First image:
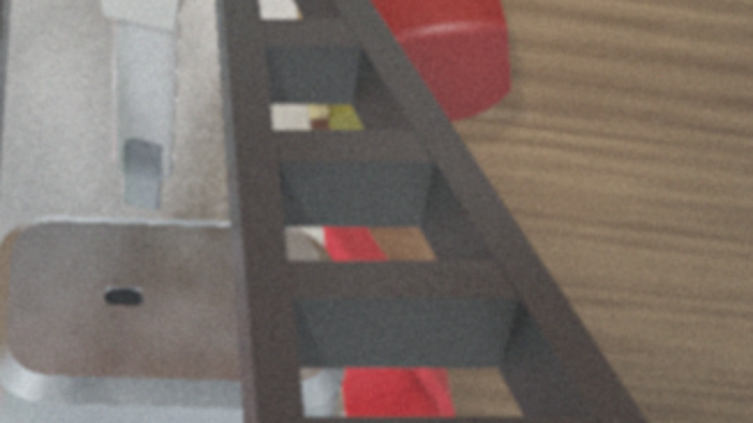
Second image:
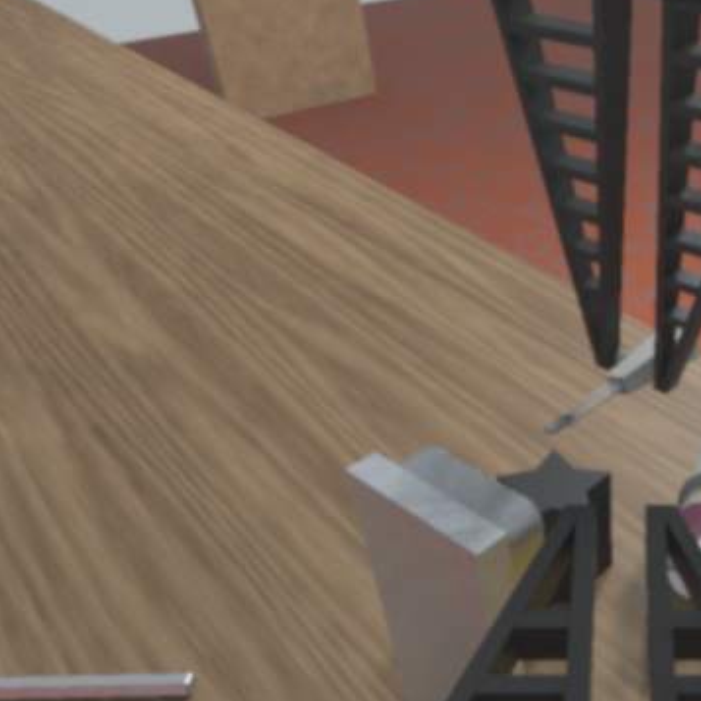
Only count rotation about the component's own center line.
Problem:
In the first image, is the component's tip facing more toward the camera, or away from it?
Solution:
away
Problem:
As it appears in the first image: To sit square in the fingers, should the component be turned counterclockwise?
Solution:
yes
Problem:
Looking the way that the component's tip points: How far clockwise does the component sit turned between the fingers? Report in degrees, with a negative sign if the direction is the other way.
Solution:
17
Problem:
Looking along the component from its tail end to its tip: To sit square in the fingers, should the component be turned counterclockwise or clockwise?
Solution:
counterclockwise
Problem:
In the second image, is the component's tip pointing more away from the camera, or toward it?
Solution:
toward
